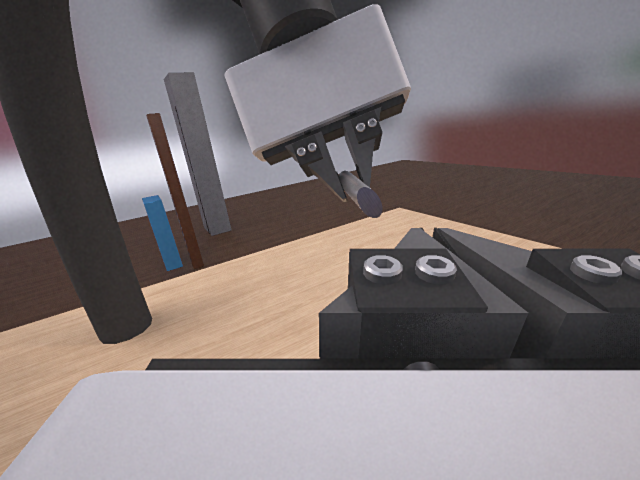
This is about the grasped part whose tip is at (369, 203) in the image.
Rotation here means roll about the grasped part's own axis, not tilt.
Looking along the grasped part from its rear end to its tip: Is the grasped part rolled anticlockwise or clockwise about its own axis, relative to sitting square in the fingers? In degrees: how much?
clockwise, 14.2 degrees
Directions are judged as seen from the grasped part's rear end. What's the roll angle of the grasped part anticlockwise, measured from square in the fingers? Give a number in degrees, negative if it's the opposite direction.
-14.2
